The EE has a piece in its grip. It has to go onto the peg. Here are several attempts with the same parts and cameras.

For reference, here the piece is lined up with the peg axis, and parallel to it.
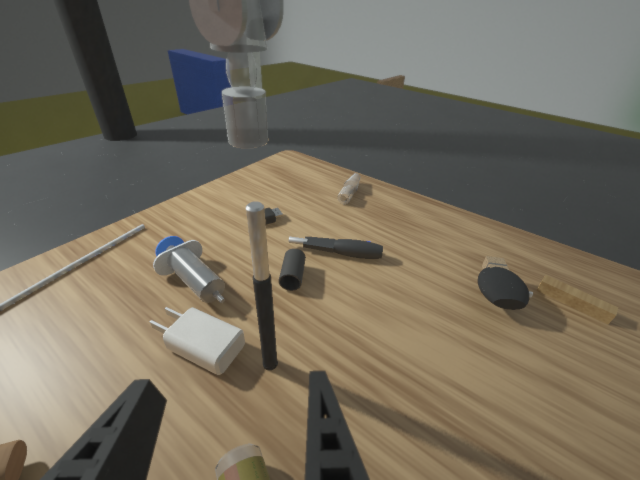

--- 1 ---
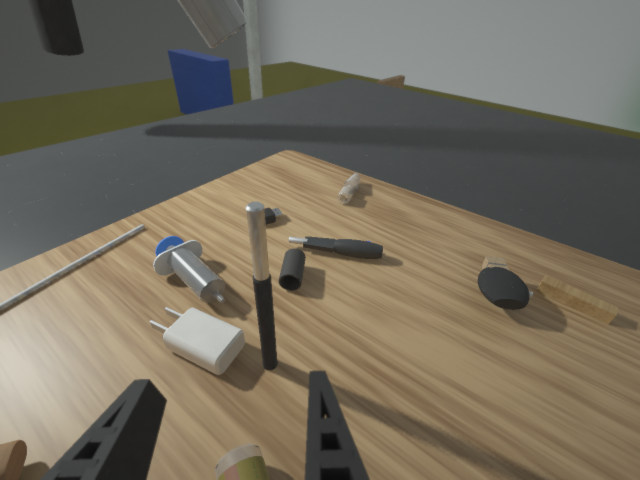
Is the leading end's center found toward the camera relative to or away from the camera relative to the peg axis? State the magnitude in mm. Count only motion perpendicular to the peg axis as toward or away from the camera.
Away, 2.5 mm
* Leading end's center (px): (229, 35)
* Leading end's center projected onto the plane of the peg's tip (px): (248, 202)

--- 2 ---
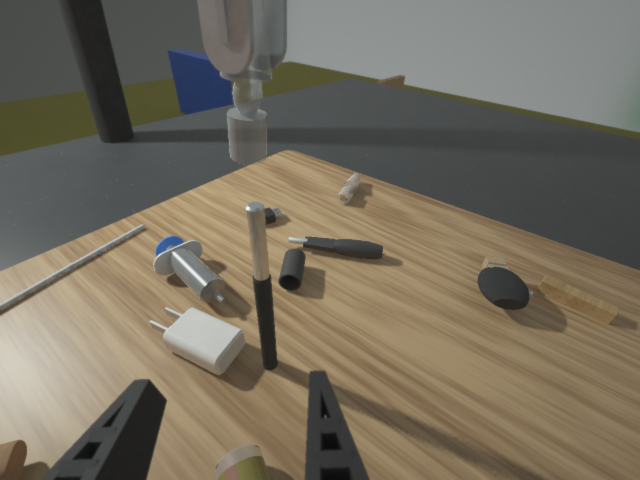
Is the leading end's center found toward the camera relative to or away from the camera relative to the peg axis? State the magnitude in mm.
Away, 6.8 mm
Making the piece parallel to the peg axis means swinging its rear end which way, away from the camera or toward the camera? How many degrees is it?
Away, 3.3°
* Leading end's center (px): (248, 156)
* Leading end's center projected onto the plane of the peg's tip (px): (252, 197)

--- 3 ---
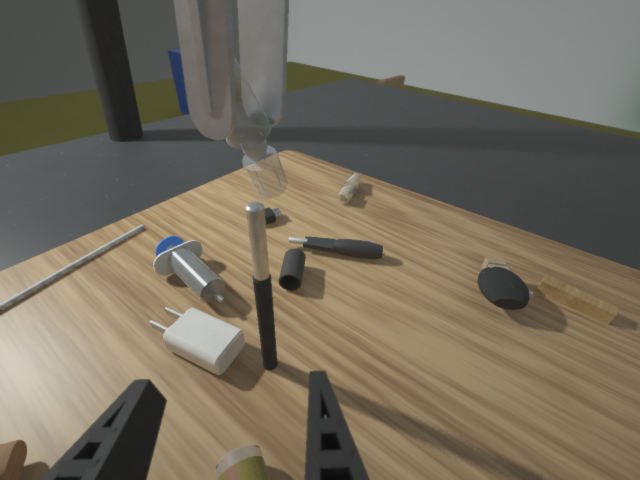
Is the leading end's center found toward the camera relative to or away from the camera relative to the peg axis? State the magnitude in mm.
Away, 10.4 mm
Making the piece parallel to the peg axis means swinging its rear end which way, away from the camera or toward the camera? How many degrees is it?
Away, 18.4°
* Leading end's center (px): (272, 186)
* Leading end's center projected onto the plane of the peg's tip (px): (272, 191)

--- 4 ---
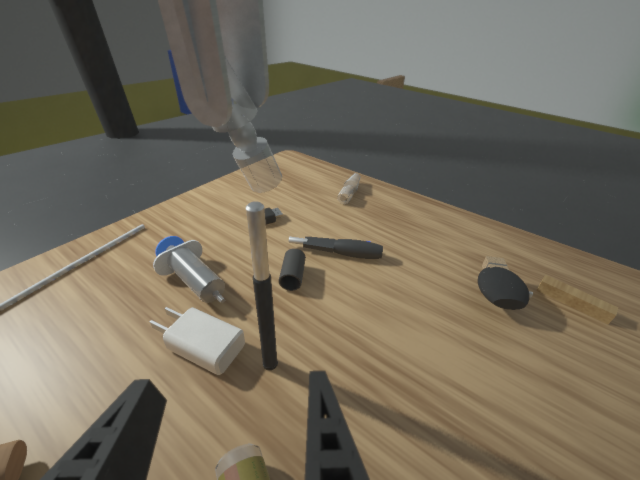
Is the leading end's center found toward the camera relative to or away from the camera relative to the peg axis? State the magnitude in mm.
Away, 7.2 mm
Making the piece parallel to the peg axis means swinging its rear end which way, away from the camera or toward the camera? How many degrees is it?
Away, 7.9°
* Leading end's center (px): (266, 181)
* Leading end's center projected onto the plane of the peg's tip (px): (267, 195)
